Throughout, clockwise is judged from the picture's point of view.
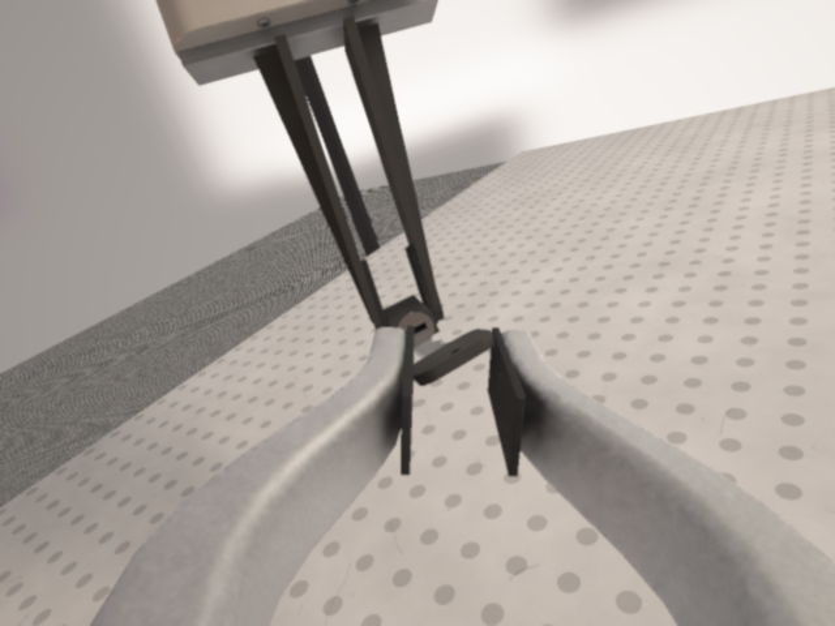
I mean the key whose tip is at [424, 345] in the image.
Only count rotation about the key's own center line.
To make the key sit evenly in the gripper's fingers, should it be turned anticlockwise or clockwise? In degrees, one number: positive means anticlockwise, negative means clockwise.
-31

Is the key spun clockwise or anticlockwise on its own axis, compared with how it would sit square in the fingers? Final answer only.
anticlockwise
